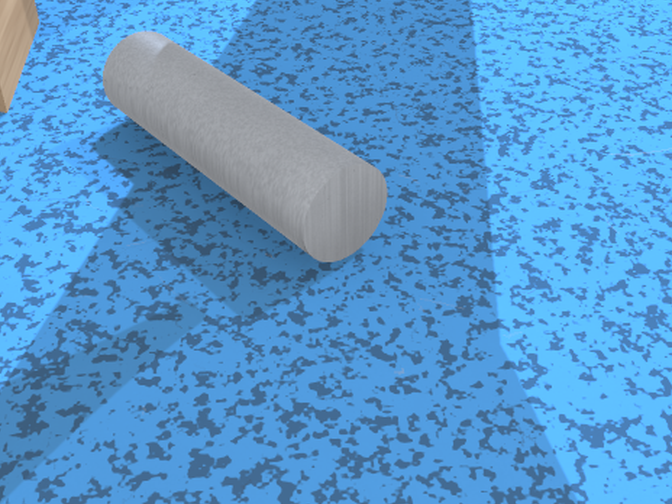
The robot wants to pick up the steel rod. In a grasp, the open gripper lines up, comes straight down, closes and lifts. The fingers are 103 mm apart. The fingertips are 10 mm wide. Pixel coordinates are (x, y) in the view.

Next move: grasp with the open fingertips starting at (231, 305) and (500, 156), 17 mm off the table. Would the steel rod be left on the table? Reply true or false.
true
